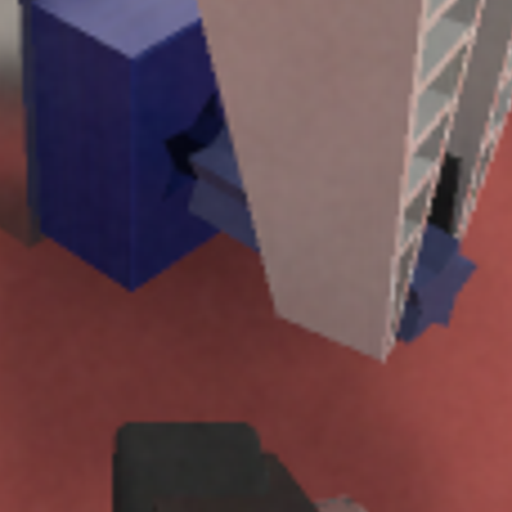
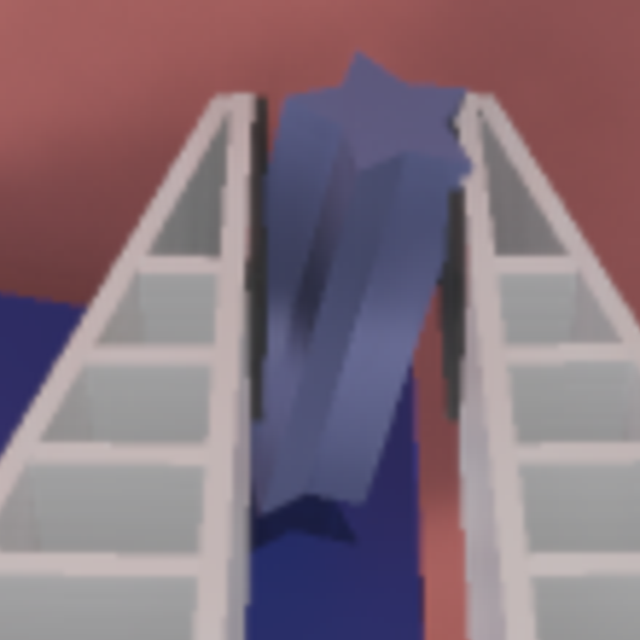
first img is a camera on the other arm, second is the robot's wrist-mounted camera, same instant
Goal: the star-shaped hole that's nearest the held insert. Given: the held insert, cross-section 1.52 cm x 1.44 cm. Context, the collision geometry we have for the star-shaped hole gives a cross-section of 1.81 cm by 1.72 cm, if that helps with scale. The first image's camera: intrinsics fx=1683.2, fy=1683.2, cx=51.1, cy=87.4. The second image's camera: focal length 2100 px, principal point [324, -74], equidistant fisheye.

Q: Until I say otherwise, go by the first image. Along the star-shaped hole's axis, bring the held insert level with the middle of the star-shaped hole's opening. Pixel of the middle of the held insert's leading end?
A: [195, 150]
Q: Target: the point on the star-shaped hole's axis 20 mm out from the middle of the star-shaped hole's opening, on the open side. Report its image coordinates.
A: [305, 211]
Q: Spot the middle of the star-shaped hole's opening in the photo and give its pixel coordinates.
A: [198, 148]
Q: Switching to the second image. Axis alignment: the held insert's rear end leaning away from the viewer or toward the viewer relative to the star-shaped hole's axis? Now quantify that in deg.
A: 0°
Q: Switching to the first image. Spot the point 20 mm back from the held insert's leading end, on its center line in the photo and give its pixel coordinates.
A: [327, 227]
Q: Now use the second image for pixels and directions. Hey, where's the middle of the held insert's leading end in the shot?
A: [290, 455]
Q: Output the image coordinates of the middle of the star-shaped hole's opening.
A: [274, 486]
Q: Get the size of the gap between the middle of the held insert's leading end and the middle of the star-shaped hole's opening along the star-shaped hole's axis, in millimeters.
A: 4
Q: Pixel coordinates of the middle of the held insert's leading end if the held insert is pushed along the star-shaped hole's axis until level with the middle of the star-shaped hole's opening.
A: [280, 487]
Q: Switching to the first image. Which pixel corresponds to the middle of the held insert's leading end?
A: [218, 163]
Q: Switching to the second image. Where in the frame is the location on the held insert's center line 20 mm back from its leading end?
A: [337, 292]
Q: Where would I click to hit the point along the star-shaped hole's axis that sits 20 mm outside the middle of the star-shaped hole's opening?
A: [320, 329]
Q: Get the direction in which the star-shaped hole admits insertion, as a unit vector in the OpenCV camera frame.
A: [-0.20, 0.82, 0.53]
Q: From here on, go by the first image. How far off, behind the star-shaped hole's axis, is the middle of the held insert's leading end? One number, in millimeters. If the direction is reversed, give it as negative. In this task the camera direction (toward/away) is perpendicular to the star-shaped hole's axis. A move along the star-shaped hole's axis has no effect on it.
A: 0
